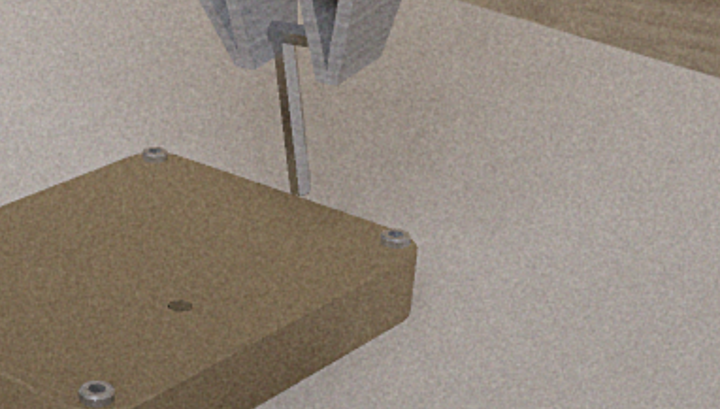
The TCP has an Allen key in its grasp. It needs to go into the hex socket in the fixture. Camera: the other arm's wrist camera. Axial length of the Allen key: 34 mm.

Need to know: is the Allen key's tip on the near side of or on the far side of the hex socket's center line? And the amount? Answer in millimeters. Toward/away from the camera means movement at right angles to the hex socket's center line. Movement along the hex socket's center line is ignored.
far side, 23.5 mm

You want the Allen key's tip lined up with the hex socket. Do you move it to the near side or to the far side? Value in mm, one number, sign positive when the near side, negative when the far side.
23.5

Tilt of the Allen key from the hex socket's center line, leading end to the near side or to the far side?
far side

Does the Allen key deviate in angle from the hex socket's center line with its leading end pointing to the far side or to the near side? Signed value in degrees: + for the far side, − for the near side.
6

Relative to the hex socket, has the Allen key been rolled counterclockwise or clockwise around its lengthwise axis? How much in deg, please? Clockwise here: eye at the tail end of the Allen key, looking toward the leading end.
Unclear from this view: probably between 31° clockwise and 7° counterclockwise. I'd look again from closer, or from another side.

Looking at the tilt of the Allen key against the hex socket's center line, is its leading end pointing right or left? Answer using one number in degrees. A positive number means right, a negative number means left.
9

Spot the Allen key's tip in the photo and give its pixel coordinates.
[301, 191]

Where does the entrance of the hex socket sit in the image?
[180, 305]

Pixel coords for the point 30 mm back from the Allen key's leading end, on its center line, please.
[284, 42]

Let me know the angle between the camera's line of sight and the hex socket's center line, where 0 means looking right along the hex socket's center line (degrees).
62°

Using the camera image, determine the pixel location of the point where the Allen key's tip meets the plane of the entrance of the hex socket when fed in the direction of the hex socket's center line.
[296, 254]
